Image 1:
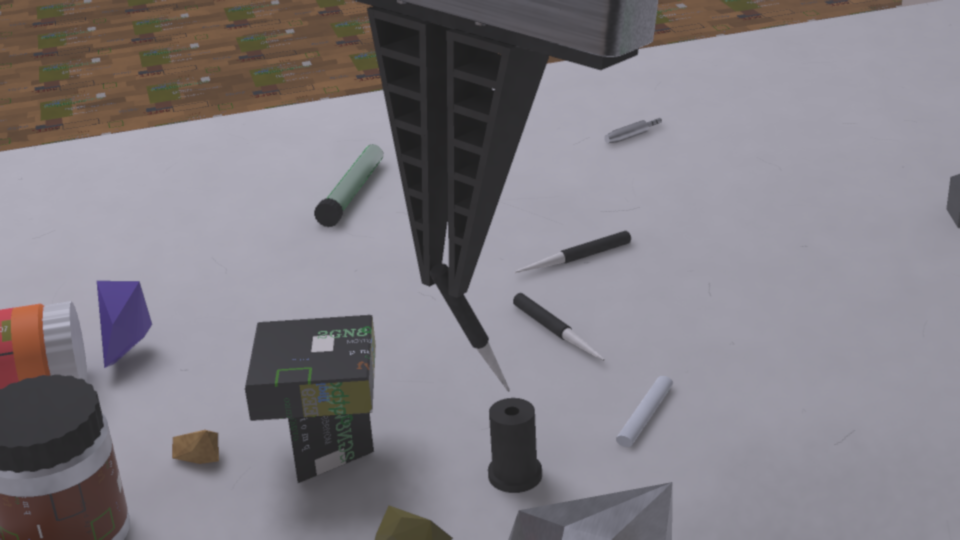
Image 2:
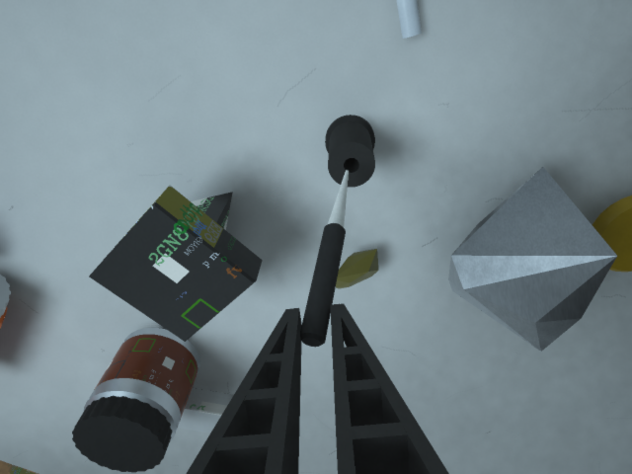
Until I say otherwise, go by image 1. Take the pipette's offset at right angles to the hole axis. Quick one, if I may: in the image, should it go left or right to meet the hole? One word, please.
right
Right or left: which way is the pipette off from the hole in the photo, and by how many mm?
Left, 1 mm
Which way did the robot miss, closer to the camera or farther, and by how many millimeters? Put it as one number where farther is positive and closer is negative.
+2 mm
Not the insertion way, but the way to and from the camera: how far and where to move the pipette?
2 mm closer to the camera
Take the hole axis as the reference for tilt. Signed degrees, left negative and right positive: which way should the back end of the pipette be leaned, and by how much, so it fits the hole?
+20.1°
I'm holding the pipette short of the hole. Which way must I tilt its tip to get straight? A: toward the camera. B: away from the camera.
A
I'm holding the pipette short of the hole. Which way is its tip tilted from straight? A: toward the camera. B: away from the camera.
B
